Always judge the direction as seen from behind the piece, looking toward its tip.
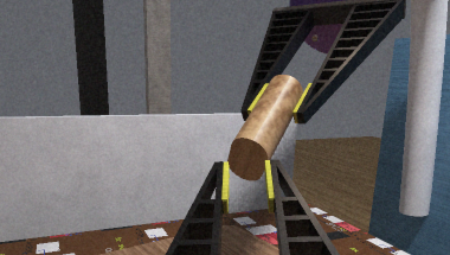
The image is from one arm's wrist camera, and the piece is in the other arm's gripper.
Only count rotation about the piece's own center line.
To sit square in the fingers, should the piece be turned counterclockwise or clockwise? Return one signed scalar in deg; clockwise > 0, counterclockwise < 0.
+28
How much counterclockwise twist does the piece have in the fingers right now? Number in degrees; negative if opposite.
+28
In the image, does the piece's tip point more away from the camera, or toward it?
Toward
